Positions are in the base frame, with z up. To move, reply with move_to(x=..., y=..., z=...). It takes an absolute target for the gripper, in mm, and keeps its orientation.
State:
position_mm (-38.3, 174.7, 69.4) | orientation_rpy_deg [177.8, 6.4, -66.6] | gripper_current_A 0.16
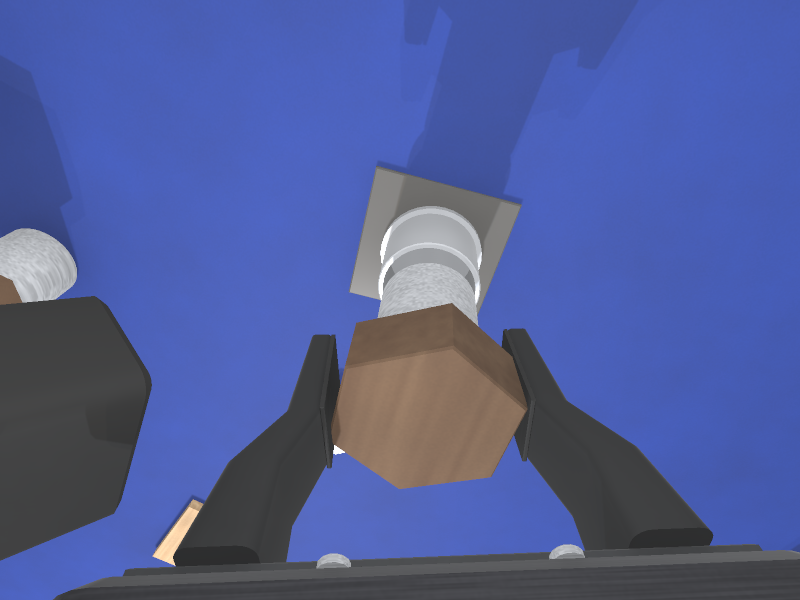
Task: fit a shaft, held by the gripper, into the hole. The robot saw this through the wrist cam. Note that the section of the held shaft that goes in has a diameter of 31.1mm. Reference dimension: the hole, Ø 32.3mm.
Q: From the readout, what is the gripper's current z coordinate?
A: 69.4
